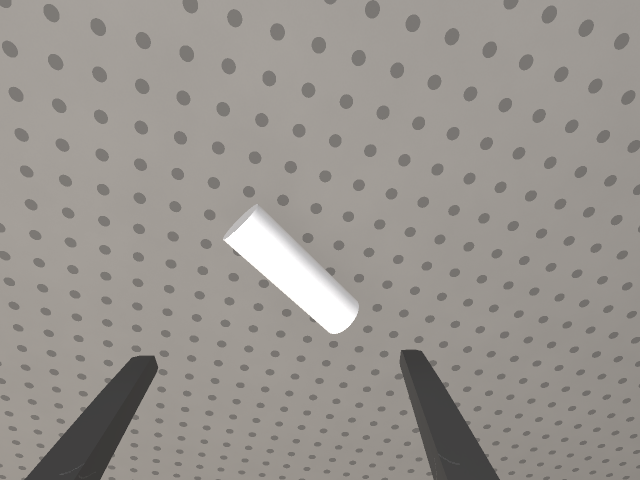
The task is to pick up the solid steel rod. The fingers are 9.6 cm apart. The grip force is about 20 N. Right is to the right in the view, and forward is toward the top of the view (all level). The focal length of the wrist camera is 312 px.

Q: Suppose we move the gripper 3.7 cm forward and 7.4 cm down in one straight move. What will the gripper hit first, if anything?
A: Nothing

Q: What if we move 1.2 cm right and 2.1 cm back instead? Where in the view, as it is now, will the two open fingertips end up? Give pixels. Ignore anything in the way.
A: (195, 397) and (421, 391)

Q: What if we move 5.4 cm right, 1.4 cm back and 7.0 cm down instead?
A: (300, 287) and (456, 284)
